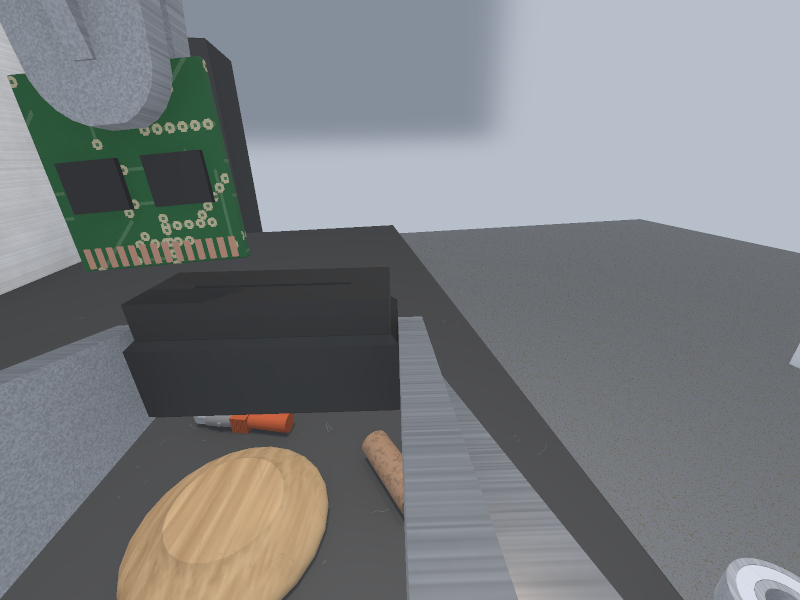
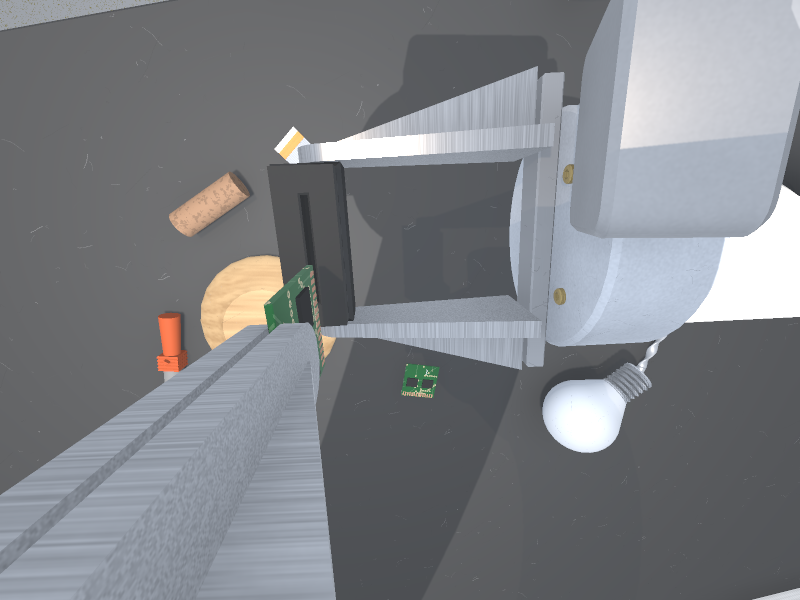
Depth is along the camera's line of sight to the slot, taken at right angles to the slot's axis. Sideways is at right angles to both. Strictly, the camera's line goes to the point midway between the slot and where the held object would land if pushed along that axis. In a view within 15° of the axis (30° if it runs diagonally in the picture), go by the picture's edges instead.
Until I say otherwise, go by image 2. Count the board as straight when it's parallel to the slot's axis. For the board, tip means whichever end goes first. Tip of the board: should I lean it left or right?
Left.
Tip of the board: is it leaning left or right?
Right.
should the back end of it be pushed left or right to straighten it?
right
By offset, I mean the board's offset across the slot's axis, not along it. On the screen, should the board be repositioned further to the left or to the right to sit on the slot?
It should be repositioned further to the left.
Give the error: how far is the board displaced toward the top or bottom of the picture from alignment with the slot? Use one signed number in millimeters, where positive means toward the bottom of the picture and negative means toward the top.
+18 mm
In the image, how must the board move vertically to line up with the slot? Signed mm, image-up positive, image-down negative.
+18 mm
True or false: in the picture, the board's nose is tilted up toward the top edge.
True
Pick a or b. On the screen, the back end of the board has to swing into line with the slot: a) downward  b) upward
b
